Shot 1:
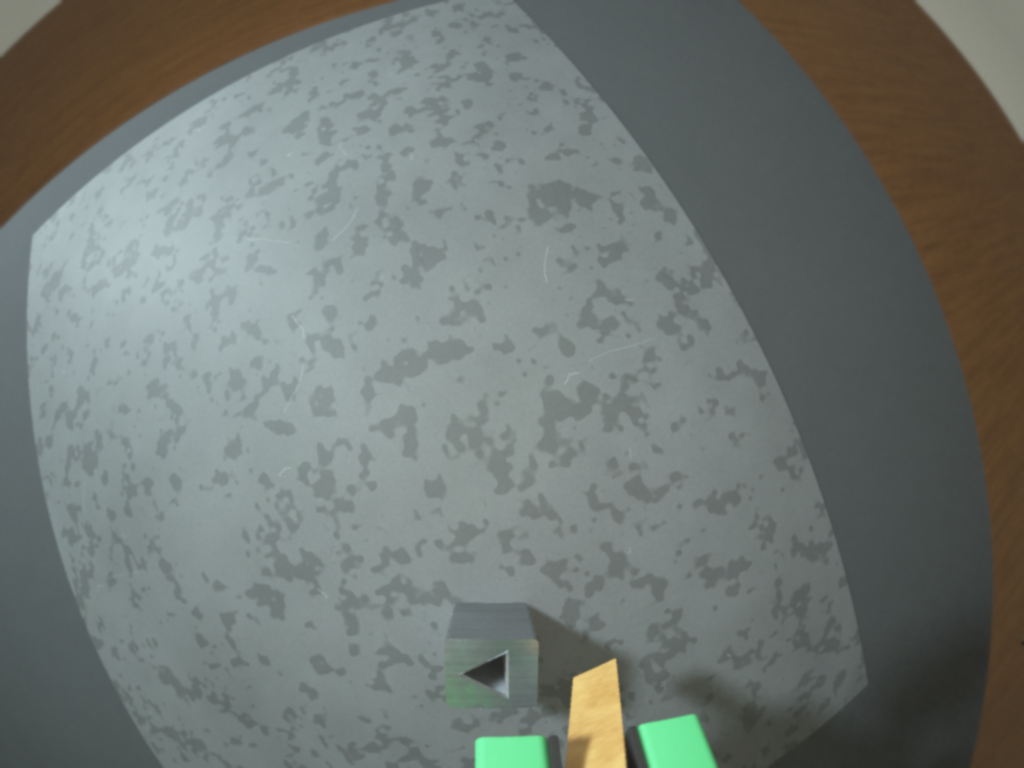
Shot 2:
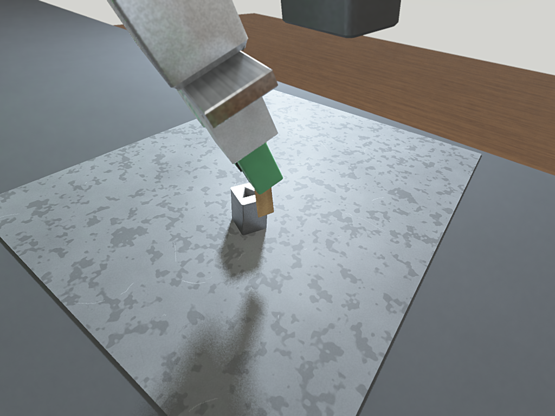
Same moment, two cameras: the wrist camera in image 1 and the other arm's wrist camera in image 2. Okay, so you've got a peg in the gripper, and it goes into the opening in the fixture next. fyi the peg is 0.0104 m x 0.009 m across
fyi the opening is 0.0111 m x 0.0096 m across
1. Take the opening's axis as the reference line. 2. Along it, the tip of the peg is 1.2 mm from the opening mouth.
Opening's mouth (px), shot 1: [491, 675]

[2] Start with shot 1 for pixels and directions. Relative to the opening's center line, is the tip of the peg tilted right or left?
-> Right

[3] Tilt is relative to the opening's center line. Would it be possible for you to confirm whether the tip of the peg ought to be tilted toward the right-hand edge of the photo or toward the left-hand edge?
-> It ought to be tilted toward the left-hand edge.

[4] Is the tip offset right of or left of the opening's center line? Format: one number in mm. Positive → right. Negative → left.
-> 23.0

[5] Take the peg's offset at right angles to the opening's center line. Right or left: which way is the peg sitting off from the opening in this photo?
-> right

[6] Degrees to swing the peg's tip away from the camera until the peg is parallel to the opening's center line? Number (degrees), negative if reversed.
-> 0.0

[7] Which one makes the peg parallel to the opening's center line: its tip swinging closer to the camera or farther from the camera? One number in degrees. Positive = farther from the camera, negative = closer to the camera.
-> 0.0
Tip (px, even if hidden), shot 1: [600, 676]
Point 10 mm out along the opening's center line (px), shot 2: [249, 179]
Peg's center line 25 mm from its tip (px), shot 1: [602, 744]
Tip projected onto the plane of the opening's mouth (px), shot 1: [599, 674]
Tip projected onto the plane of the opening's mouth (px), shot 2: [263, 215]
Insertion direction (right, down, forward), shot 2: [-0.06, 0.78, 0.62]
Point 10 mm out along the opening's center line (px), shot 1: [491, 697]

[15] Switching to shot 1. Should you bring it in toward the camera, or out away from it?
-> In toward the camera

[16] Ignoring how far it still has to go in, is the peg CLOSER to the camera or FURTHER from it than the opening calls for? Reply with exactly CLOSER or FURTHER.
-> FURTHER
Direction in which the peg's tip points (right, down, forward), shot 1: [0.17, 0.12, 0.98]
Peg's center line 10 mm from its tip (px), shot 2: [262, 198]
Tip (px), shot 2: [263, 213]
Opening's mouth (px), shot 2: [249, 192]

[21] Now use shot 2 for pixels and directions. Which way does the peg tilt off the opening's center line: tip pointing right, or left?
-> Right
